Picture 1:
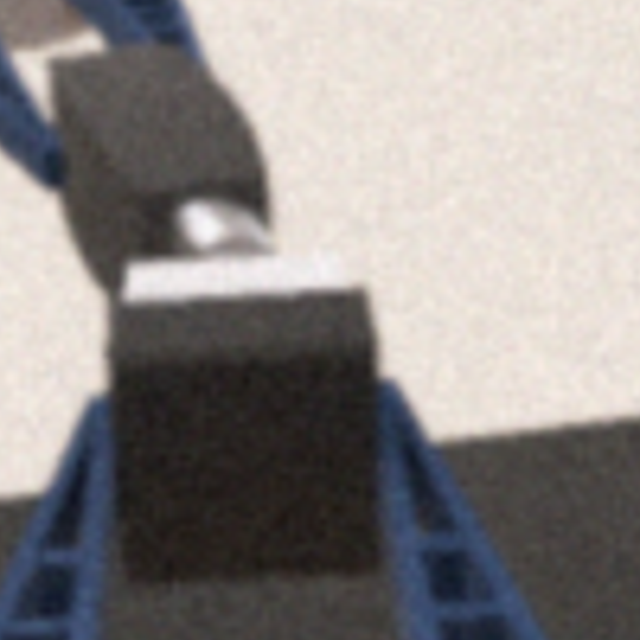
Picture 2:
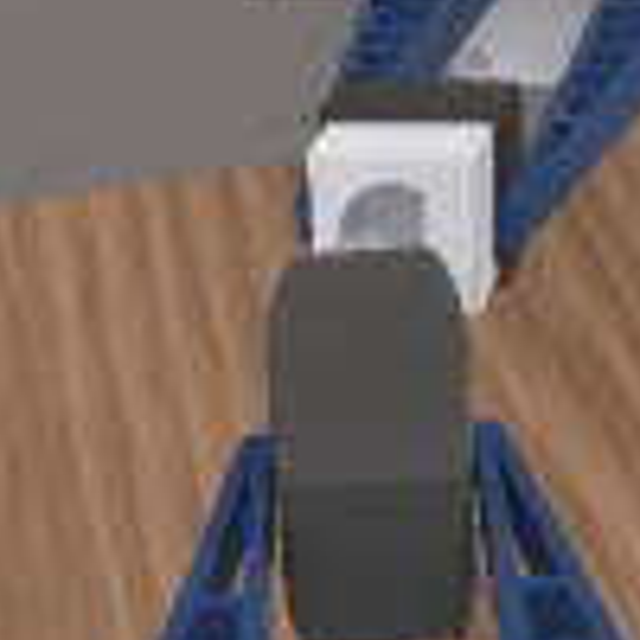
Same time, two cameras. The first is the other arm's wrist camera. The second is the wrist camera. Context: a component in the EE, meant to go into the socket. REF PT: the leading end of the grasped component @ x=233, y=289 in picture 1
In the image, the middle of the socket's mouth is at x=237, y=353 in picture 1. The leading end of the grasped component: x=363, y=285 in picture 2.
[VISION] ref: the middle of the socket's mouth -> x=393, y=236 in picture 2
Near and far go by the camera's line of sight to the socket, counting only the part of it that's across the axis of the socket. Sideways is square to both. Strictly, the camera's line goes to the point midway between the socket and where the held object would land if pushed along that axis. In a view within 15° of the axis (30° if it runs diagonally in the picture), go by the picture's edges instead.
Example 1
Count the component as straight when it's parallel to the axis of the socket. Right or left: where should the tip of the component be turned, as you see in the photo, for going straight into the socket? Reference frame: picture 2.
right
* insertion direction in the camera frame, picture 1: [-0.05, 0.49, -0.87]
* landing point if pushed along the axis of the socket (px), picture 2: x=391, y=234
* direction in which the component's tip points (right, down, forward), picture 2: [0.05, -0.50, 0.86]
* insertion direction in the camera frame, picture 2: [0.29, -0.51, 0.81]
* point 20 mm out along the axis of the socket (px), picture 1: x=231, y=273
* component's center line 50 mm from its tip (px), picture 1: x=125, y=139

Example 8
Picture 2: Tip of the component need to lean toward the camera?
Yes
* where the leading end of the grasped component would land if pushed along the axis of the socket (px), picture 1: x=238, y=351
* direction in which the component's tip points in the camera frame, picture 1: [0.20, 0.47, -0.86]
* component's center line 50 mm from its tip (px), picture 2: x=374, y=494
